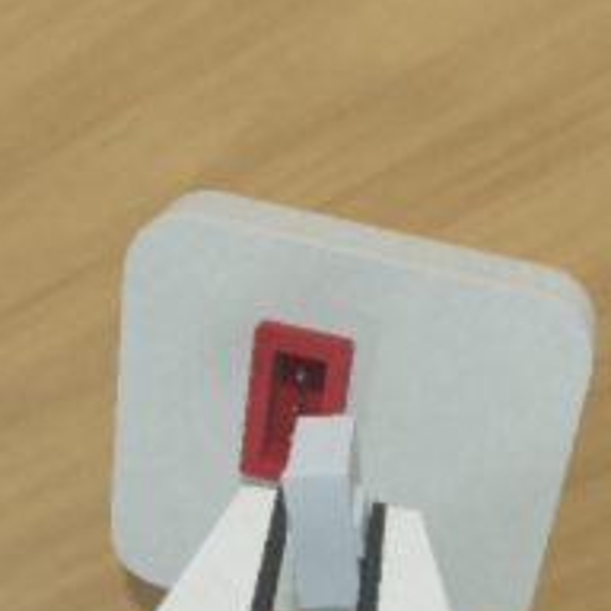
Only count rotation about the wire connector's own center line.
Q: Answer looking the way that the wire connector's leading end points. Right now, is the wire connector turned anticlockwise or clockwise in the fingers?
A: anticlockwise
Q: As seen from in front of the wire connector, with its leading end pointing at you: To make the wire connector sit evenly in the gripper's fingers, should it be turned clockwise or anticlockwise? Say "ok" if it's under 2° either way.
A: anticlockwise
